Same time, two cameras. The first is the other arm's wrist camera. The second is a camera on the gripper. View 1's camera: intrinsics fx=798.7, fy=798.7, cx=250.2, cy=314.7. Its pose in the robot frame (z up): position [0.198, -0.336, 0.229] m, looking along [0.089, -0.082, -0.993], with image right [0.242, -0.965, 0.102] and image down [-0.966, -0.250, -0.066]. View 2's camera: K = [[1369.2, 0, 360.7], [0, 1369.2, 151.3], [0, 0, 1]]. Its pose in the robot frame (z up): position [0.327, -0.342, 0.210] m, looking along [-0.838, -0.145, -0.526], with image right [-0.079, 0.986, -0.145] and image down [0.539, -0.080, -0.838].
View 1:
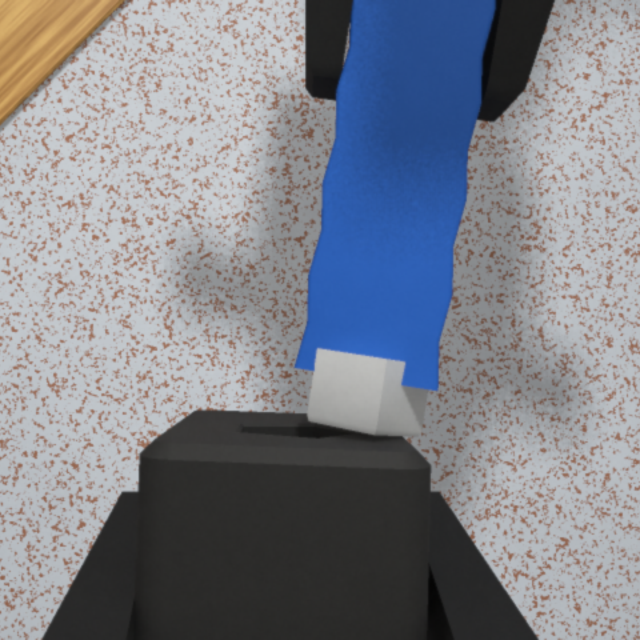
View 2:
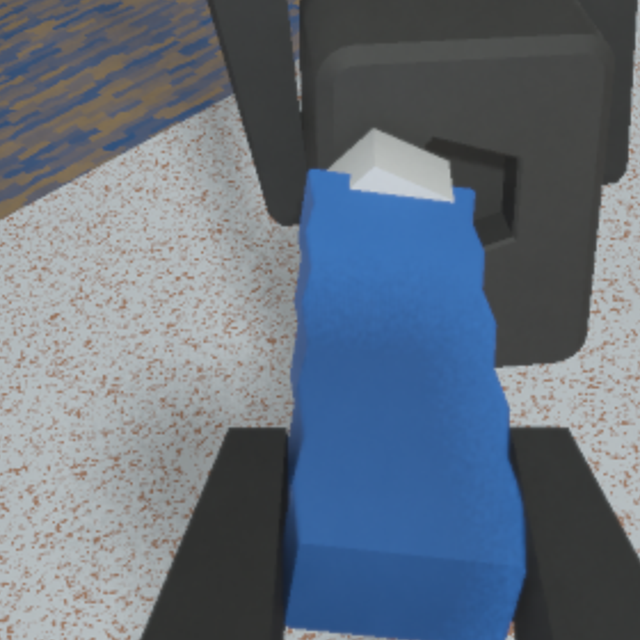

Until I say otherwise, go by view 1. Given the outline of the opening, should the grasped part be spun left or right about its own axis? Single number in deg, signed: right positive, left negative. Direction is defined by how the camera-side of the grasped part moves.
8

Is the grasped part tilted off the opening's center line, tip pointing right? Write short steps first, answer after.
Tip at (359, 426)
50 mm back along its center line: (414, 59)
If it were straight, that would be at (369, 56)
The difference has a component of 45.4 px right
At about 7.49 px/mm, that's 45.4 / 7.49 = 6.1 mm
Its back end leans asin(6.1 / 50) = 7° that way, so its tip points left
Final answer: no

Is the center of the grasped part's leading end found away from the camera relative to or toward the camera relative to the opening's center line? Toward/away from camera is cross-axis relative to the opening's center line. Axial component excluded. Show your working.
View 1: tip at (359, 426), opening at (294, 429)
View 2: tip at (384, 186), opening at (454, 204)
Let g be the gap along the axis, d the offset away from view 1's camera, and s the offset to the right in view 1
s ≈ 8.7 mm
In view 1 it looks 0.7 mm out along the axis: 0.99 g + 0.11 d = 0.7
In view 2 it looks -4.7 mm out along the axis: 0.54 g + 0.78 d - 0.32 s = -4.7
Solving: g = 1.1 mm, d = -3.2 mm
Final answer: toward
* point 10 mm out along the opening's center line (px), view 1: (297, 357)
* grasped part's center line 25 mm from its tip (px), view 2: (390, 313)
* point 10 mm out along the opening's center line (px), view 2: (471, 249)
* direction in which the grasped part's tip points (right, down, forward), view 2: [-0.01, -0.48, 0.88]
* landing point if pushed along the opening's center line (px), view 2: (383, 182)
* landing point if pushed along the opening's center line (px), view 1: (359, 434)

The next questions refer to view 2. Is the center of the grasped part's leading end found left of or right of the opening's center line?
left
